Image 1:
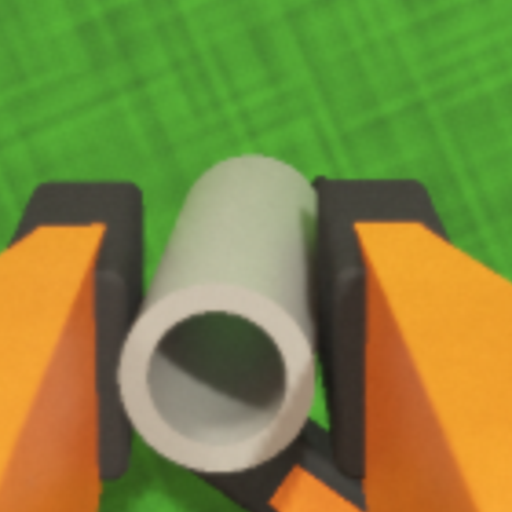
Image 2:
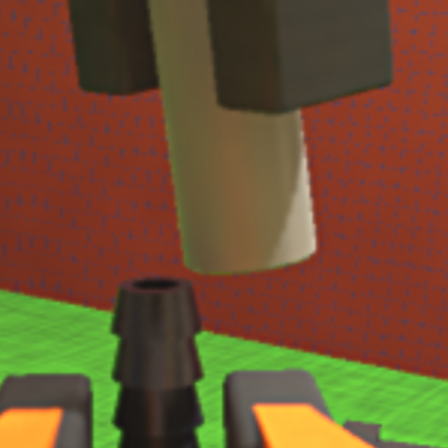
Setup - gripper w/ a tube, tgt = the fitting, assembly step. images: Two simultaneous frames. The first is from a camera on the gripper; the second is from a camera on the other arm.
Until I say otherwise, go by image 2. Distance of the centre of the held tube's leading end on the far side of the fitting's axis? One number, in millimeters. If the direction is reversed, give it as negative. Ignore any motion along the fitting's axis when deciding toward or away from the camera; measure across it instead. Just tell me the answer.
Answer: 8
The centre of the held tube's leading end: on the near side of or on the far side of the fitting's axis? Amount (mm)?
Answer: Far side, 8 mm
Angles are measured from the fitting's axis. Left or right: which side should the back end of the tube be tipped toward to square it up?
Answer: Right
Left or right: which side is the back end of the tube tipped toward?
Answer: Left
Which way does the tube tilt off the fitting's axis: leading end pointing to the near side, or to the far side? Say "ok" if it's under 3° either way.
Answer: ok
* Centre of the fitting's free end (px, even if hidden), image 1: (255, 349)
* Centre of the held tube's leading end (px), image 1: (252, 225)
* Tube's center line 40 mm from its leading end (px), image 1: (222, 357)
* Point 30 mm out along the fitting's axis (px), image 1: (261, 431)
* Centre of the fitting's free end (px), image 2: (155, 284)
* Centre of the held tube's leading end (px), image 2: (250, 258)
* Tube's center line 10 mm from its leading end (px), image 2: (238, 162)
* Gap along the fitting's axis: 1 mm
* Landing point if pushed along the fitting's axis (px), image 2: (250, 266)
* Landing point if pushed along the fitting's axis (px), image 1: (252, 223)
